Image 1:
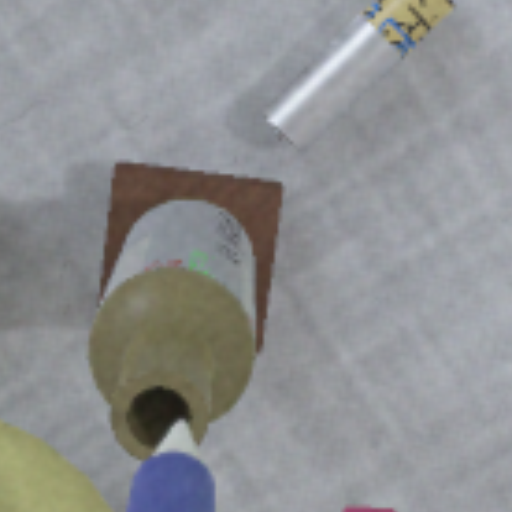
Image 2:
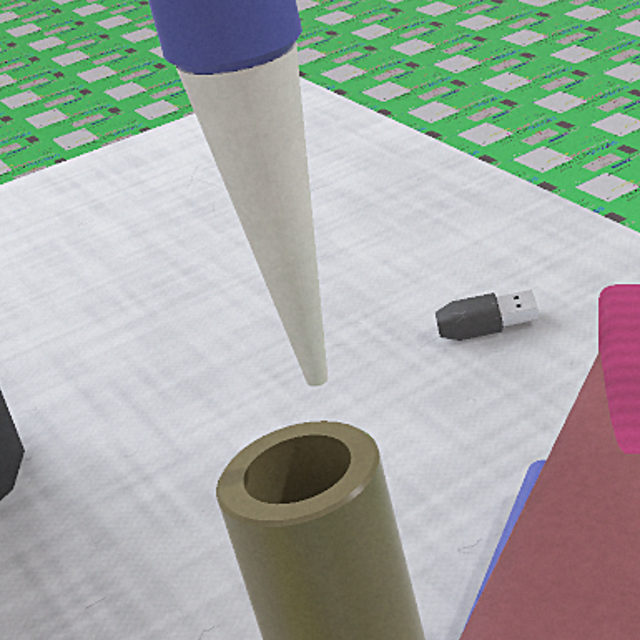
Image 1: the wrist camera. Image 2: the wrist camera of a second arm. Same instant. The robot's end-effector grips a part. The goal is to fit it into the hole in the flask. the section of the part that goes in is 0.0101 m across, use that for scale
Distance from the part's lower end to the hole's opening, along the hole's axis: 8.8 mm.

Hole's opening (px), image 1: (159, 418)
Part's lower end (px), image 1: (181, 427)
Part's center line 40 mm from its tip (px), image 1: (171, 506)
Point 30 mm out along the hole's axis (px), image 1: (148, 477)
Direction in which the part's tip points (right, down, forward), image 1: [-0.02, -0.18, 0.98]
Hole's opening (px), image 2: (297, 468)
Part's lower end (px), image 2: (317, 380)
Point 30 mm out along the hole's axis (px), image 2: (219, 192)
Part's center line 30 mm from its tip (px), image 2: (243, 83)
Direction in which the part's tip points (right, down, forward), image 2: [0.12, 0.89, 0.44]
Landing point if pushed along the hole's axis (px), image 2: (337, 454)
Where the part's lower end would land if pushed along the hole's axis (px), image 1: (183, 411)

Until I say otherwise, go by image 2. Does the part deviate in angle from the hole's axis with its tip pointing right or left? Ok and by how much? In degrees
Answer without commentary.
Left, 0.8°

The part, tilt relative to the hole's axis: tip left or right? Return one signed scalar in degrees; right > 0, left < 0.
-0.8

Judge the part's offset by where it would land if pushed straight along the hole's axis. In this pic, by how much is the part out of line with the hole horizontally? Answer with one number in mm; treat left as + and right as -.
-4 mm

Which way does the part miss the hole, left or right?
right

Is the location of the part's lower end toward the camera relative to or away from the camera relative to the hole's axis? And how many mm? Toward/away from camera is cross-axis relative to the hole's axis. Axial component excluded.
0 mm
